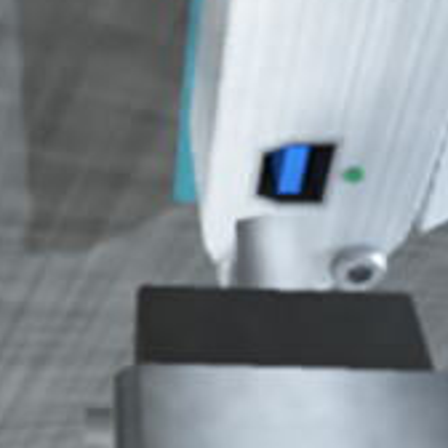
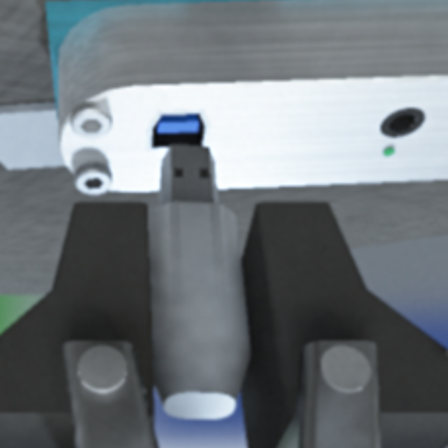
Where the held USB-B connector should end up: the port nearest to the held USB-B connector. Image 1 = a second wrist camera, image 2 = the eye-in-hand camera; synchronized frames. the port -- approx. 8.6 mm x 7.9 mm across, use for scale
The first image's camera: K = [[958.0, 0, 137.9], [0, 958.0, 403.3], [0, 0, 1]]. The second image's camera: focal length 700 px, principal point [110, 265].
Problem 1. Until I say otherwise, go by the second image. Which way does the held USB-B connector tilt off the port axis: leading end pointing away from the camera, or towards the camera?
away
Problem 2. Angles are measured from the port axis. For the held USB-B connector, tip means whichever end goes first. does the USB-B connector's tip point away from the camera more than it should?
yes
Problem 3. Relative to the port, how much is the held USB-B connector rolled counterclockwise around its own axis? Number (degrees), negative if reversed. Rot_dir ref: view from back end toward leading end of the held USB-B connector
0
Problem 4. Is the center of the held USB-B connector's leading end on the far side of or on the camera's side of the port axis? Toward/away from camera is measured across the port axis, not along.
camera's side
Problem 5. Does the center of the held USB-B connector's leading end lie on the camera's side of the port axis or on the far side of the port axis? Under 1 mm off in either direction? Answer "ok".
camera's side
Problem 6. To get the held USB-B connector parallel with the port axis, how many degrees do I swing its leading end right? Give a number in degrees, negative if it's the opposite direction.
-3
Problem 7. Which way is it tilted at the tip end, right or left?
right
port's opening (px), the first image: [294, 174]
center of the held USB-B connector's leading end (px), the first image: [266, 239]
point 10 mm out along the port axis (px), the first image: [308, 236]
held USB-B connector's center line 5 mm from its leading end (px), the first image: [267, 276]
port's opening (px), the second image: [178, 131]
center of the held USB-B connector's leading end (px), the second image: [187, 162]
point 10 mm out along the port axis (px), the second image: [184, 180]
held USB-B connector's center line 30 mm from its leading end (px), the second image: [196, 339]
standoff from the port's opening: 10 mm
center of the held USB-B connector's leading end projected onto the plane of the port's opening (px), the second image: [180, 111]
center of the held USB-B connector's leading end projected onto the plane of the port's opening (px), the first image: [254, 174]
